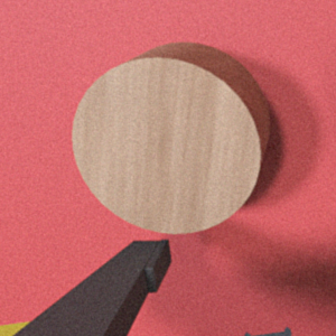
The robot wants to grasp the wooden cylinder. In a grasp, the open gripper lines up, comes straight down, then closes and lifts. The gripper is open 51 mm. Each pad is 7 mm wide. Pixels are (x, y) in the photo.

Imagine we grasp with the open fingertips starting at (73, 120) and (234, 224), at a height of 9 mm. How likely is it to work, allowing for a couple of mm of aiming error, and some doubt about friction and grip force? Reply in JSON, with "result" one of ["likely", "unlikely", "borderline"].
{"result": "borderline"}
